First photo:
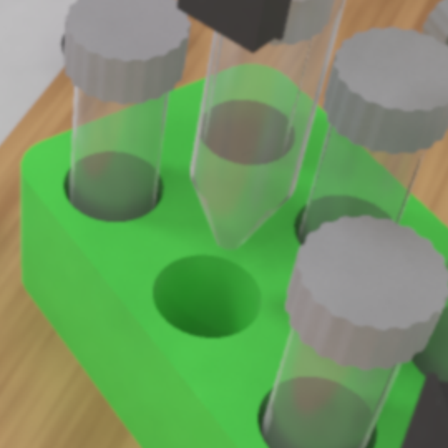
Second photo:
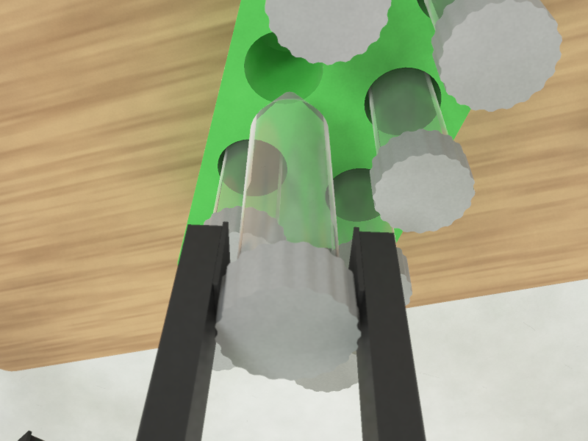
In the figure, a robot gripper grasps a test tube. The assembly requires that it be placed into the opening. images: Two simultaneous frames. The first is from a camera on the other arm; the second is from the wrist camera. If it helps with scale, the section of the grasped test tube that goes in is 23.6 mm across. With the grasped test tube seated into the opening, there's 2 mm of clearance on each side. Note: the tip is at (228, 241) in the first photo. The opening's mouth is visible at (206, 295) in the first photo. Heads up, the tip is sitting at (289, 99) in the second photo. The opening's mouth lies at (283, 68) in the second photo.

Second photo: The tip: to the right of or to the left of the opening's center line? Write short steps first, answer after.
Tip at (289, 99), opening at (283, 68)
Gap along the axis ≈ 19.2 mm
Pushed straight in, it lands at (291, 72)
Its miss has a component of 8.0 px right
Scale that way ≈ 2.87 px/mm
Offset = 8.0 / 2.87 = 2.8 mm
So: Right
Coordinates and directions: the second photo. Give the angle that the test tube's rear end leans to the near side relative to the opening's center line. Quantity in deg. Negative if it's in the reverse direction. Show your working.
If it were straight, the test tube would be seen about 29° from end-on
It's seen about 29° from end-on
Its rear end leans 29 - 29 = 0°
So: 0
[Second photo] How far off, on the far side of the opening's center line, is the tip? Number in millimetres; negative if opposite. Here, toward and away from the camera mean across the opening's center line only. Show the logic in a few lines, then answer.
The second photo: tip at (289, 99), opening at (283, 68)
The first photo: tip at (228, 241), opening at (206, 295)
Let g be the gap along the axis, d the offset away from the second photo's camera, and s the offset to the right in the second photo
s ≈ 2.8 mm
In the second photo it looks 9.6 mm out along the axis: 0.44 g + 0.9 d - 0.01 s = 9.6
In the first photo it looks 13.7 mm out along the axis: 0.65 g - 0.43 d + 0.63 s = 13.7
Solving: g = 19.2 mm, d = 1.3 mm
So: 1.3
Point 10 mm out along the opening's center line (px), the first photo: (212, 269)
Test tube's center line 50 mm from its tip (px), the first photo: (265, 72)
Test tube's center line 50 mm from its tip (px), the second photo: (289, 193)
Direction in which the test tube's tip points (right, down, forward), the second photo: [0.00, -0.64, 0.77]
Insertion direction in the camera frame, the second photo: [0.02, -0.65, 0.76]
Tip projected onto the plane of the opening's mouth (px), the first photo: (217, 292)
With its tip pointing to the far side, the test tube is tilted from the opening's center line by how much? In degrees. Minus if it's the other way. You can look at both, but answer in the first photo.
-1
